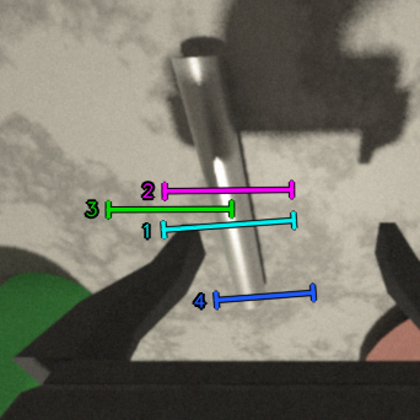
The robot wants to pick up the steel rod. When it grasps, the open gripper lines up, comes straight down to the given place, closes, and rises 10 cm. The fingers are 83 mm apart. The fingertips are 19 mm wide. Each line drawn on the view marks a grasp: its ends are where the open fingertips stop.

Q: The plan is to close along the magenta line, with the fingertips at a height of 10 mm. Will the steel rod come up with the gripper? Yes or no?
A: Yes
